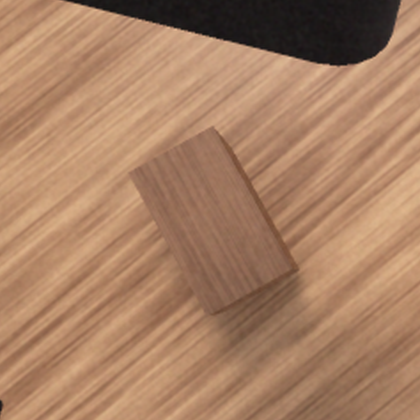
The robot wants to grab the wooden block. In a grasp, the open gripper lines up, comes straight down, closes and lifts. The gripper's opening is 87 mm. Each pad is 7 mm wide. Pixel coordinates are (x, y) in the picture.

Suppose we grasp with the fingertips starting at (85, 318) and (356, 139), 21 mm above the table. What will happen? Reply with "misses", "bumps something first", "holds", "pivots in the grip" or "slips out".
holds
